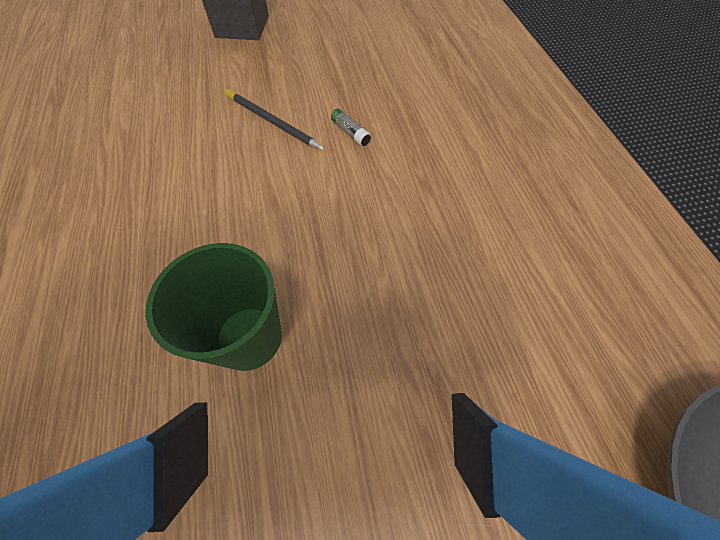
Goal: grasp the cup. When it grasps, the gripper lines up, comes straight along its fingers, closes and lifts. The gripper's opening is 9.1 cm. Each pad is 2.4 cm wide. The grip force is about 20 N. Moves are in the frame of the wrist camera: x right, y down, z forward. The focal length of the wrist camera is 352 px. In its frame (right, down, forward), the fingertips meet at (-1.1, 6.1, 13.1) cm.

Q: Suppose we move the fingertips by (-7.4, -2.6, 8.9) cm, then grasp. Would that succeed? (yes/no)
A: yes
